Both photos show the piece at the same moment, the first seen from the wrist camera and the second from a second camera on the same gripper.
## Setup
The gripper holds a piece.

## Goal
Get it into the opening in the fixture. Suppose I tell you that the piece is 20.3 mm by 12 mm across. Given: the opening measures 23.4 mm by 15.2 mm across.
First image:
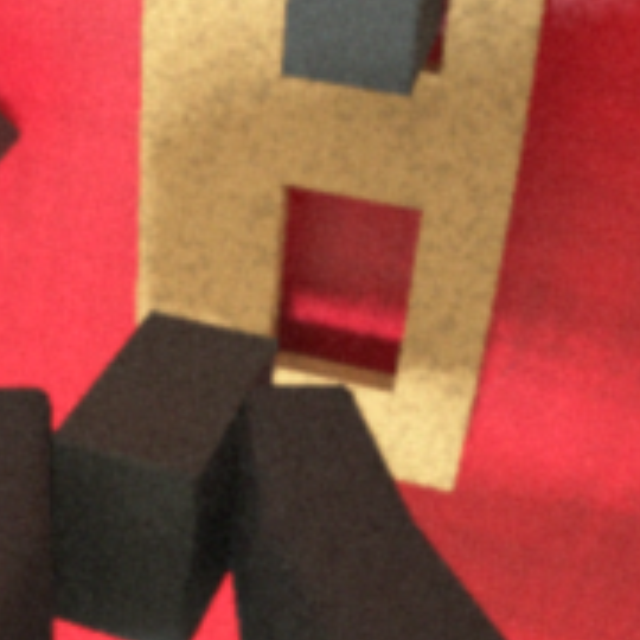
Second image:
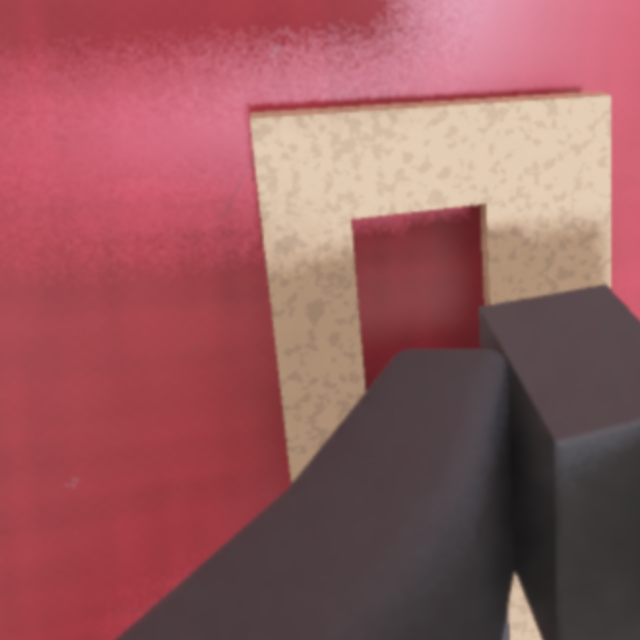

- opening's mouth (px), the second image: [426, 304]
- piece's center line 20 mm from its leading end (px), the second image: [630, 532]
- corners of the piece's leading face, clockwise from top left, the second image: [478, 305], [604, 282], [603, 464], [485, 497]
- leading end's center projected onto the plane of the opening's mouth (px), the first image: [278, 284]
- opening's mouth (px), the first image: [340, 292]
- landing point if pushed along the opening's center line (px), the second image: [484, 290]
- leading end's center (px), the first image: [207, 414]
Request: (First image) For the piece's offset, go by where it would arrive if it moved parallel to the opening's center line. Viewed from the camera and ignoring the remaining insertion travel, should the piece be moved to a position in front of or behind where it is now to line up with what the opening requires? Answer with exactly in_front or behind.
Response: in_front
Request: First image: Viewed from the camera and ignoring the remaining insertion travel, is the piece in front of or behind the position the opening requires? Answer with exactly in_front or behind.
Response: behind
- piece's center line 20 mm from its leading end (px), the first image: [124, 546]
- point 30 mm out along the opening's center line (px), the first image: [265, 458]
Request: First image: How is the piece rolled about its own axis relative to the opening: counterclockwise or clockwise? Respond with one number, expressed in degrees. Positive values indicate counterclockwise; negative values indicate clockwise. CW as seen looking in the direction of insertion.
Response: 0
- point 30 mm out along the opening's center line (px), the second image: [483, 442]
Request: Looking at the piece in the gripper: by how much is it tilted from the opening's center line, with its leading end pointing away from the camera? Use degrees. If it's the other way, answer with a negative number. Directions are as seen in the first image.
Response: 2
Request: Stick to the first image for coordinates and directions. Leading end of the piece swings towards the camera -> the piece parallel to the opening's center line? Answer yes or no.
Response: yes
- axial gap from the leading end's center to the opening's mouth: 25.0 mm
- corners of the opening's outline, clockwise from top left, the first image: [281, 183], [423, 209], [394, 393], [265, 365]
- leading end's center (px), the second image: [545, 390]
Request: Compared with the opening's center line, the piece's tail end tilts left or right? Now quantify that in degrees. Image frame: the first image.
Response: left, 2°
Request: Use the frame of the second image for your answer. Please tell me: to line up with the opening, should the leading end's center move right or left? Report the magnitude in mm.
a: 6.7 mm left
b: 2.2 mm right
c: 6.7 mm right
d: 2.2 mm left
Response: a
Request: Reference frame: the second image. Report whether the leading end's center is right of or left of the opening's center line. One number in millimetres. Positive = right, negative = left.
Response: 6.7
